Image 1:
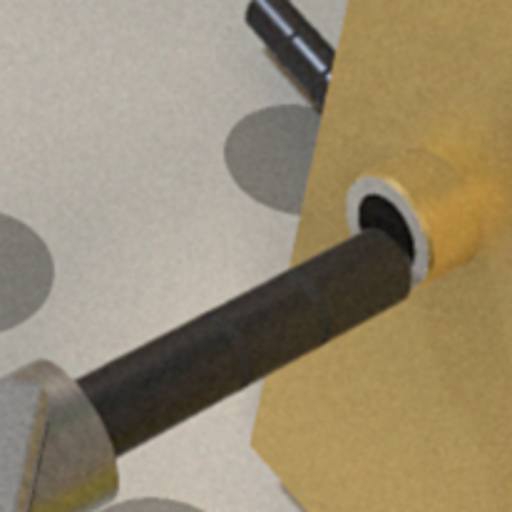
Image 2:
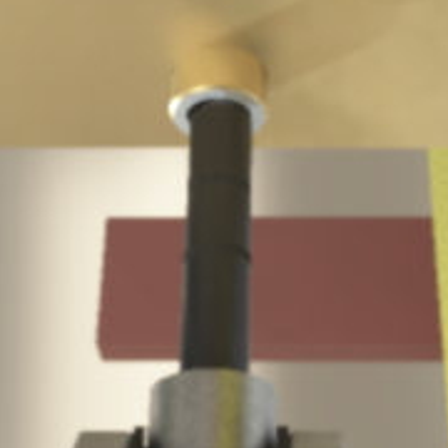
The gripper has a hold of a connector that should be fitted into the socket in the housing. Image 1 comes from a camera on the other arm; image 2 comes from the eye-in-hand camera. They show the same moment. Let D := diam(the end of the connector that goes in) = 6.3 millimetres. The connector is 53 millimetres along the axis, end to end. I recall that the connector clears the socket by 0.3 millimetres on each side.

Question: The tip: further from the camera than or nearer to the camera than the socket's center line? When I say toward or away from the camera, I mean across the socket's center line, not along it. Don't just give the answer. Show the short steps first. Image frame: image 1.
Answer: Image 1: tip at (393, 260), socket at (386, 233)
Image 2: tip at (221, 113), socket at (218, 116)
Let g be the gap along the axis, d the offset away from image 1's camera, and s the offset downward in image 1
s ≈ 2.1 mm
In image 1 it looks 0.5 mm out along the axis: 0.84 g + 0.55 d - 0.01 s = 0.5
In image 2 it looks 0.2 mm across the axis (right is positive): 0.9 d + 0.45 s = 0.2
Solving: g = 1.2 mm, d = -0.8 mm
So: nearer
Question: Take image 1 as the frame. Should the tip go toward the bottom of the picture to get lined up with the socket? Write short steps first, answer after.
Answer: Tip at (393, 260), socket at (386, 233)
Gap along the axis ≈ 1.1 mm
Pushed straight in, it lands at (404, 255)
Its miss has a component of 27.1 px toward the bottom of the picture
Scale that way ≈ 12.75 px/mm
Offset = 27.1 / 12.75 = 2.1 mm
So: no
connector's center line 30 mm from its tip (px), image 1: (72, 431)
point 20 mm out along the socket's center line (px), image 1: (182, 339)
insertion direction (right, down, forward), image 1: [0.78, -0.42, 0.47]
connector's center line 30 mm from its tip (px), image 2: (213, 393)
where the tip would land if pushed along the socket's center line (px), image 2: (221, 104)
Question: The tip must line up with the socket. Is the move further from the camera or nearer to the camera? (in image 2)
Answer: further
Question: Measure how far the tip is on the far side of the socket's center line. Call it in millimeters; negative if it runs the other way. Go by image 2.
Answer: -2.3
